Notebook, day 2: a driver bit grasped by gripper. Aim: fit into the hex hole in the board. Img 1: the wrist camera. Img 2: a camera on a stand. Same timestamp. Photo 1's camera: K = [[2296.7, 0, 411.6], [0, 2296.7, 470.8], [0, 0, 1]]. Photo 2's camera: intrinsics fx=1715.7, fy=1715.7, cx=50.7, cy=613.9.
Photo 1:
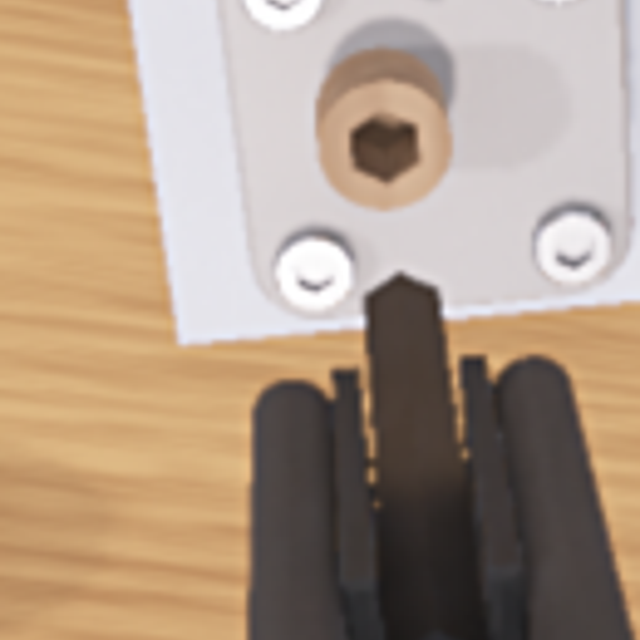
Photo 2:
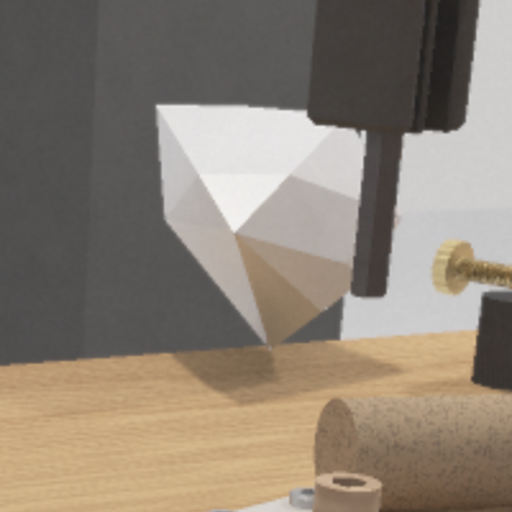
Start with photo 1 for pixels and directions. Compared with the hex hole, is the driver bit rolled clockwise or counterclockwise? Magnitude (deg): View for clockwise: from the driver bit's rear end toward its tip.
0°

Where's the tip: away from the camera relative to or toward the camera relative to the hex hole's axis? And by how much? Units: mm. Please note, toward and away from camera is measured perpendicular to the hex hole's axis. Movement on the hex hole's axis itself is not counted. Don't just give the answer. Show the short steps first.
Photo 1: tip at (402, 309), hex hole at (384, 147)
Photo 2: tip at (368, 295), hex hole at (348, 482)
Let g be the gap along the axis, d the offset away from photo 1's camera, and s the offset to the right in photo 1
s ≈ 0.0 mm
In photo 1 it looks 10.9 mm out along the axis: 0.36 g + 0.93 d = 10.9
In photo 2 it looks 29.2 mm out along the axis: 0.96 g + 0.16 d - 0.22 s = 29.2
Solving: g = 30.4 mm, d = -0.1 mm
Answer: toward, 0.1 mm

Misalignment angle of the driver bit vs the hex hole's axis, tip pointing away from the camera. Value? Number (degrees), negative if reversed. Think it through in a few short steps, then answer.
Tip at (402, 309)
30 mm back along its center line: (425, 537)
If it were straight, that would be at (427, 536)
The difference has a component of 0.1 px toward the camera
At about 15.39 px/mm, that's 0.1 / 15.39 = 0.0 mm
Its rear end leans asin(0.0 / 30) = 0° that way
Answer: 0

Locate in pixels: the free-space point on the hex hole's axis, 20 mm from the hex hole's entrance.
(396, 248)

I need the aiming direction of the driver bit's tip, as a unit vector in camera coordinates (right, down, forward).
[-0.05, -0.48, 0.87]

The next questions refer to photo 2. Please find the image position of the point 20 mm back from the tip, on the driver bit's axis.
(382, 164)

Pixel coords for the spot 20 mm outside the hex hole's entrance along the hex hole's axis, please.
(361, 361)

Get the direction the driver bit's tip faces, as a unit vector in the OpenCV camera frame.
[-0.04, 0.93, 0.36]

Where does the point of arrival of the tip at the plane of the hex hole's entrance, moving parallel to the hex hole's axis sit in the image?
(348, 482)

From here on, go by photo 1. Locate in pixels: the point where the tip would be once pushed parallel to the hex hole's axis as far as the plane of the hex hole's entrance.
(384, 146)
